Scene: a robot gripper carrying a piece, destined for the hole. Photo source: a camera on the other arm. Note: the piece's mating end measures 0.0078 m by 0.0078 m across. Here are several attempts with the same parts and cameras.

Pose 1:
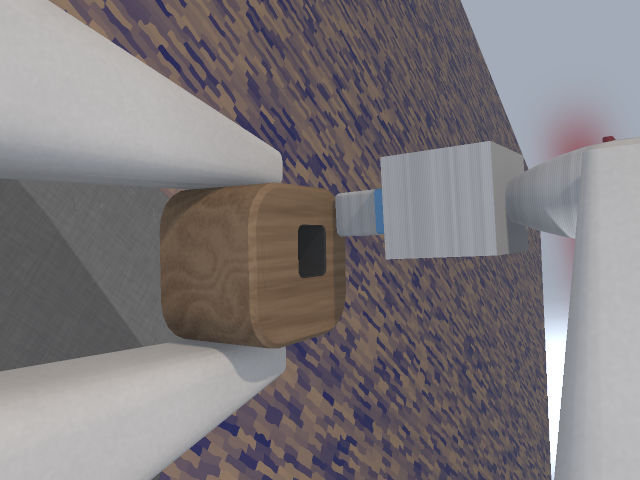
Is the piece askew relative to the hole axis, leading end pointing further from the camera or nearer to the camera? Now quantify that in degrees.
Further, 1.8 degrees
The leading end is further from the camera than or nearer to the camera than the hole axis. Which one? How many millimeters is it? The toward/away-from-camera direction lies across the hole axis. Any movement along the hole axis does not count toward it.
Further, 10 mm
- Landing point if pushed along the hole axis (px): (341, 215)

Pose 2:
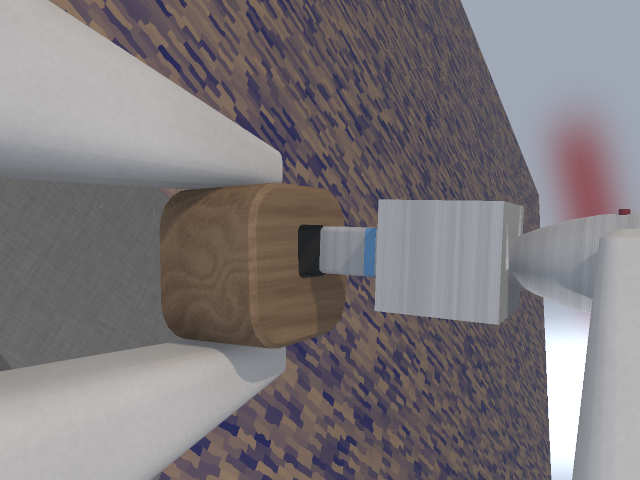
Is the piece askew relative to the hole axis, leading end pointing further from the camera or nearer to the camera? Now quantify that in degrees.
Nearer, 4.0 degrees
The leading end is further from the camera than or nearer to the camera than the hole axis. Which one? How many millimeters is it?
Further, 2 mm
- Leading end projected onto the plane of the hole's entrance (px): (317, 249)

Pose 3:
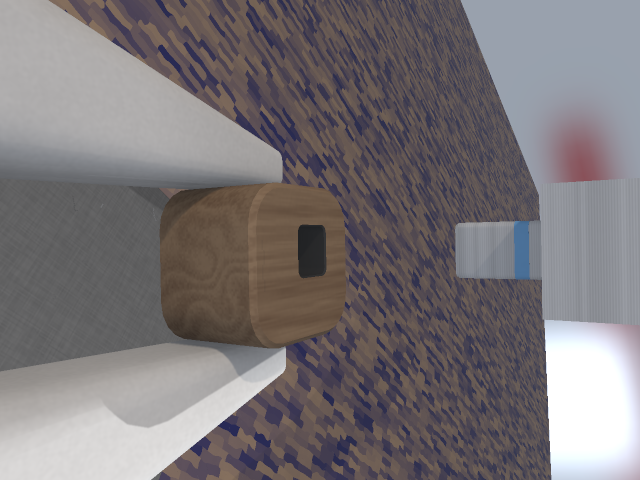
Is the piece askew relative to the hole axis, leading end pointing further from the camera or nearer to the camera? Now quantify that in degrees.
Nearer, 0.2 degrees
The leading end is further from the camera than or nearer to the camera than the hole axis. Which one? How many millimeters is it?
0 mm
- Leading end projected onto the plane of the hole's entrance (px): (312, 250)

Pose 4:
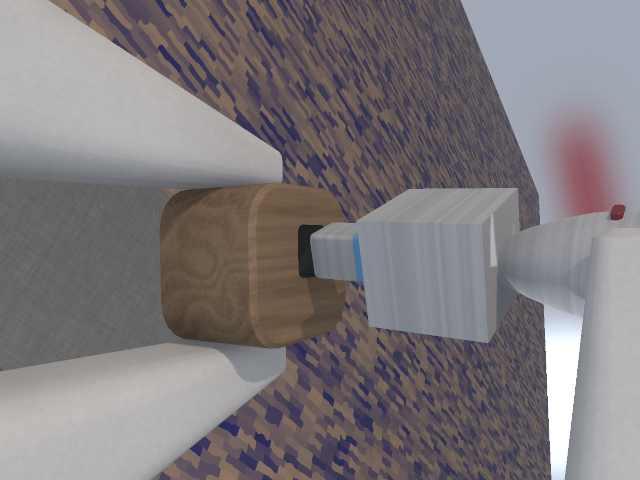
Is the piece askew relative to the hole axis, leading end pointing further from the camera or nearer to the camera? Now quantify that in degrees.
Further, 0.7 degrees
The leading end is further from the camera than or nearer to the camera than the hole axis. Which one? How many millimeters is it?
0 mm
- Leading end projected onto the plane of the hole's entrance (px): (313, 249)

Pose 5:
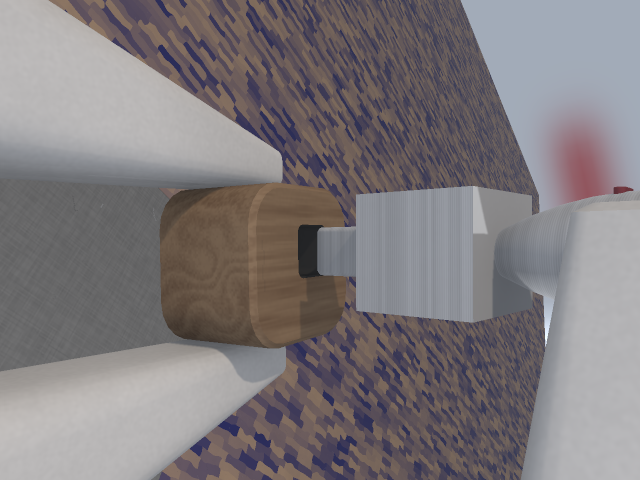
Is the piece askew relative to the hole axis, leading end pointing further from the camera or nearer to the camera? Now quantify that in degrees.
Further, 9.7 degrees
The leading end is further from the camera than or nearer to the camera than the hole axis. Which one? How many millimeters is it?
0 mm
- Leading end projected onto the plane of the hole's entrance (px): (312, 251)

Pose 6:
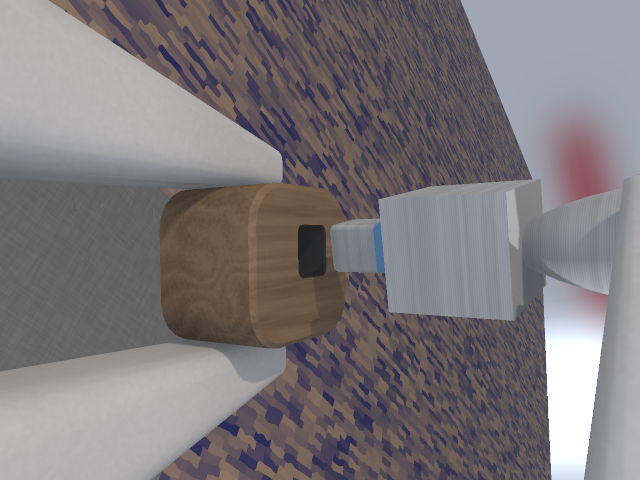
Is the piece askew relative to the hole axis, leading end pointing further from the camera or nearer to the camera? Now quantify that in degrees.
Further, 2.5 degrees
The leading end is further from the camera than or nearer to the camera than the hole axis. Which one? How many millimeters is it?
Further, 1 mm
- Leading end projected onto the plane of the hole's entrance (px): (316, 245)

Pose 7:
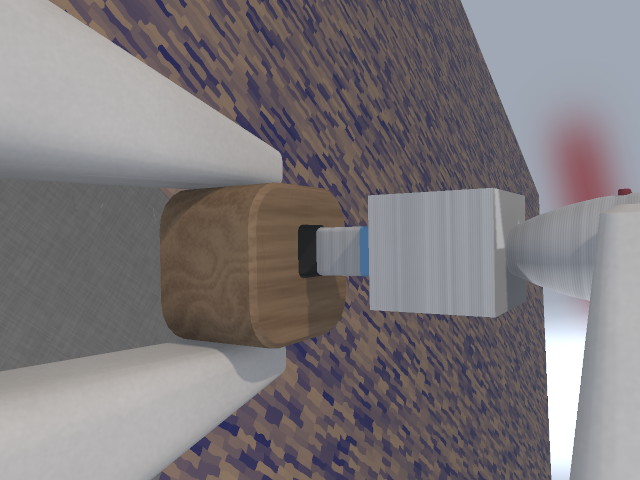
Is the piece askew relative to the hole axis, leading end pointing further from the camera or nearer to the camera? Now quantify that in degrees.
0.0 degrees
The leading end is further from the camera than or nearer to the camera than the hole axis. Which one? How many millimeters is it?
0 mm
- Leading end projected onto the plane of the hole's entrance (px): (312, 250)

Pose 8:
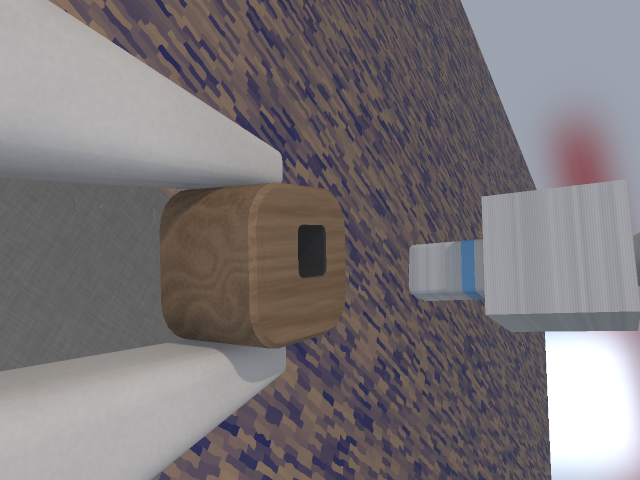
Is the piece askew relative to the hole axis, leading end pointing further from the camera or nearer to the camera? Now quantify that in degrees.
Nearer, 3.9 degrees
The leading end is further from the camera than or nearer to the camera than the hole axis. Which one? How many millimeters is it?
Further, 3 mm
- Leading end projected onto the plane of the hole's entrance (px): (321, 271)
